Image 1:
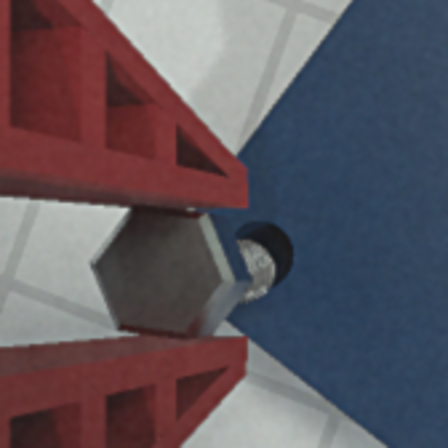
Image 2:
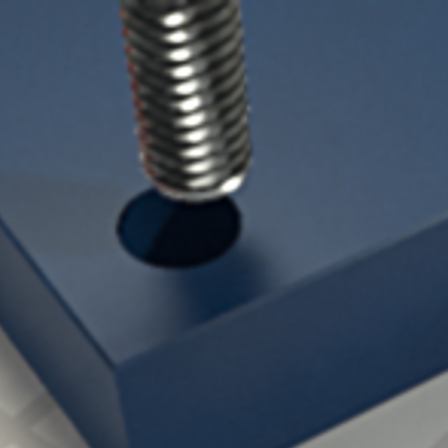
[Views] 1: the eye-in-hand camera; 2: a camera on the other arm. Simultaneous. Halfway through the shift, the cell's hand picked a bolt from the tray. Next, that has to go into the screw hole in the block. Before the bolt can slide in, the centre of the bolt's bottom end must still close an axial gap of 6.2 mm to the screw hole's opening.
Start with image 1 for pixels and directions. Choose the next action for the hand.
Tilt the bolt's tail end 2° away from the camera, pivoting on its leading end. Shift the bolt 2 mm up in the image. Then push it straight in.
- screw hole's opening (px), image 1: (260, 255)
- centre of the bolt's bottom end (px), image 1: (244, 271)
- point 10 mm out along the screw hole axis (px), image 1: (236, 253)
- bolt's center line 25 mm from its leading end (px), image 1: (175, 271)
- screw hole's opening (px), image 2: (179, 224)
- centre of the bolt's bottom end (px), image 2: (197, 165)
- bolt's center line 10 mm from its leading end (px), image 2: (183, 41)
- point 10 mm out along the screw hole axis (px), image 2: (163, 113)
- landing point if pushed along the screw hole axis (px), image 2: (206, 232)
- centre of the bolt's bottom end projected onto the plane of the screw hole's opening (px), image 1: (259, 271)

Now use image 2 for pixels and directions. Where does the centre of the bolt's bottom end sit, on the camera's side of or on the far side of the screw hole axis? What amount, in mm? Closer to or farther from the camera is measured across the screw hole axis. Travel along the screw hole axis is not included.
camera's side, 1 mm

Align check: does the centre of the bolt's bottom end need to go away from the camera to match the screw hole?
yes
